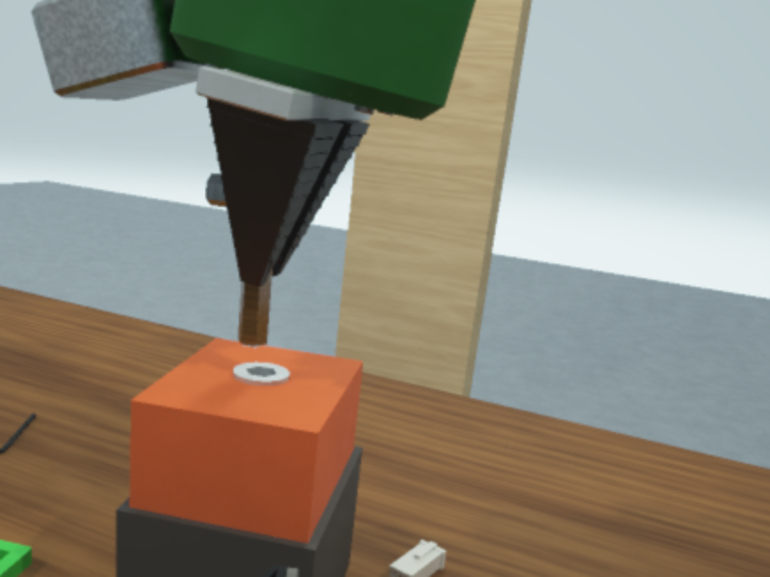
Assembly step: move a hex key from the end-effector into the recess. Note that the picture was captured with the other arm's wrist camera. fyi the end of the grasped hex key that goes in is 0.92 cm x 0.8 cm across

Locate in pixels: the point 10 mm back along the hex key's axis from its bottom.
(254, 311)
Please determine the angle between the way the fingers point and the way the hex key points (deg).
9
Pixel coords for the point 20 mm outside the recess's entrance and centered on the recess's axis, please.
(265, 307)
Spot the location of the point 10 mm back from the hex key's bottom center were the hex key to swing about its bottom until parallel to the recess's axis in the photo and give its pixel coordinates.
(254, 311)
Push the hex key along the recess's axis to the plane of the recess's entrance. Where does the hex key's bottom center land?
(250, 369)
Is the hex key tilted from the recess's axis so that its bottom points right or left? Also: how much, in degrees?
0°
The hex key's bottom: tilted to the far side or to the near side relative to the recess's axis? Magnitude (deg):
0°
